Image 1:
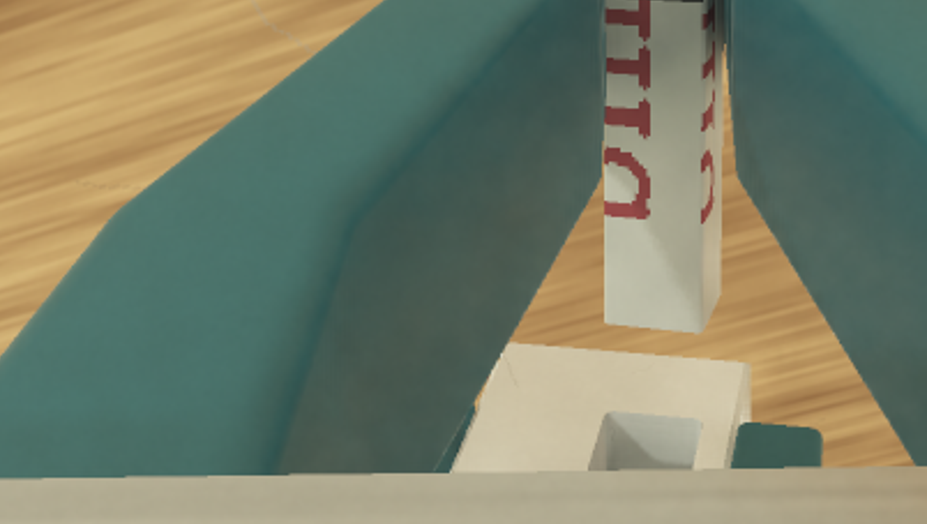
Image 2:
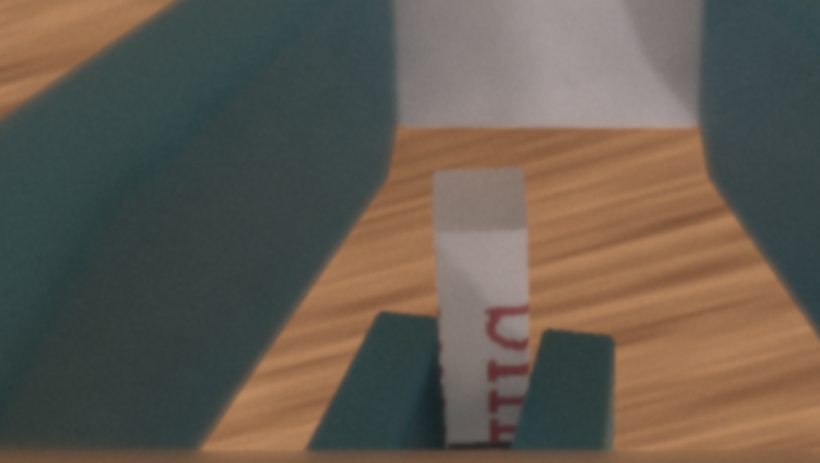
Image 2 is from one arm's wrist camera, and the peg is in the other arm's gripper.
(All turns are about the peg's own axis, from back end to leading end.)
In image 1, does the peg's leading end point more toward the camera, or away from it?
away
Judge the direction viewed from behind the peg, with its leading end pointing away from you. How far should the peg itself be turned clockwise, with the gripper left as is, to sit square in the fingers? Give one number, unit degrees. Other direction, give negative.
-13
